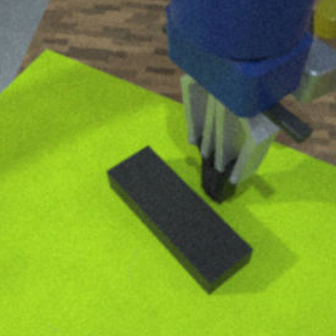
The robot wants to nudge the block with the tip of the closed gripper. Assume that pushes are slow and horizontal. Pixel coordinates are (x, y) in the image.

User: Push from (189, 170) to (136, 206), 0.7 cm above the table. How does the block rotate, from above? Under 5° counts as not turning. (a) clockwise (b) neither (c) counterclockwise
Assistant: c
